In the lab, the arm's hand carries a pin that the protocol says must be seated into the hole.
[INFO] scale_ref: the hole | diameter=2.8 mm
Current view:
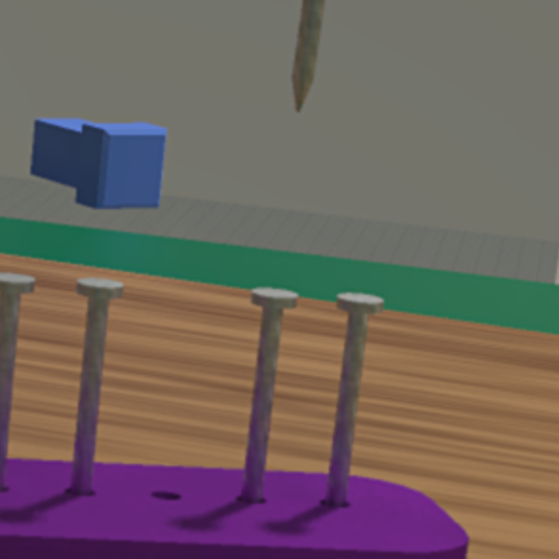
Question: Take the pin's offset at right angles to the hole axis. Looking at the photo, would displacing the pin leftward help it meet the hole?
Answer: Yes
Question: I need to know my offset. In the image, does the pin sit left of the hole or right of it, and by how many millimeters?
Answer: Right of it, 8 mm
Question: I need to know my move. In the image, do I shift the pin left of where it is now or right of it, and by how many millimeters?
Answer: Left of it, 8 mm
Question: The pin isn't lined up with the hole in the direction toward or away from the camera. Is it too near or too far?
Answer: Too near
